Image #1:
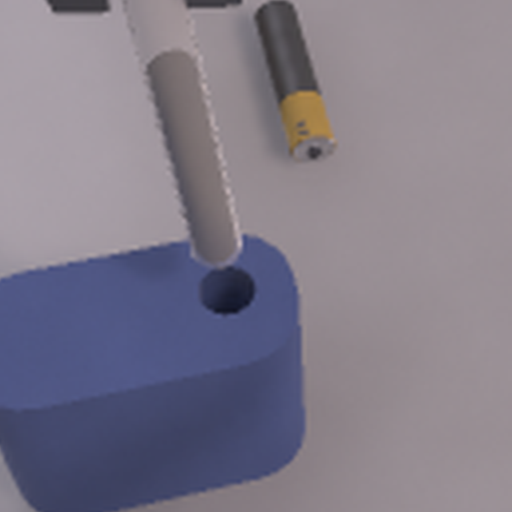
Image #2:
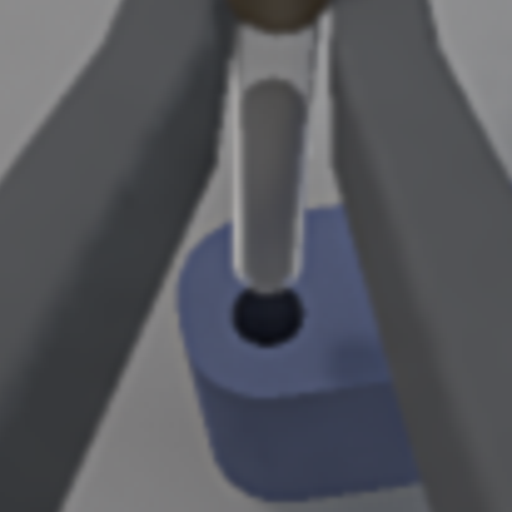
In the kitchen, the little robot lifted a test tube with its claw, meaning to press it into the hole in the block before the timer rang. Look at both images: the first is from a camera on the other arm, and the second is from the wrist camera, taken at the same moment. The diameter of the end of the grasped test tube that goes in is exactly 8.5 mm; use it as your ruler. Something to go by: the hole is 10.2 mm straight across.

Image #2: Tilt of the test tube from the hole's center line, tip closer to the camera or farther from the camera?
farther
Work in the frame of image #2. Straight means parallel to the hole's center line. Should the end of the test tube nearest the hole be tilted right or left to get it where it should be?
right
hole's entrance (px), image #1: (226, 290)
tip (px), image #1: (217, 250)
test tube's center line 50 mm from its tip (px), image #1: (163, 38)
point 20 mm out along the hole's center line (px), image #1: (218, 226)
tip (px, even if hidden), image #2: (267, 266)
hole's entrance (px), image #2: (267, 314)
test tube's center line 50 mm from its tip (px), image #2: (274, 79)
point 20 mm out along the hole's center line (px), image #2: (259, 249)
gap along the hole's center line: 13.9 mm
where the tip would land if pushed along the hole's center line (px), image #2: (272, 309)
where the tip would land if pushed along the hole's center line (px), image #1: (223, 293)
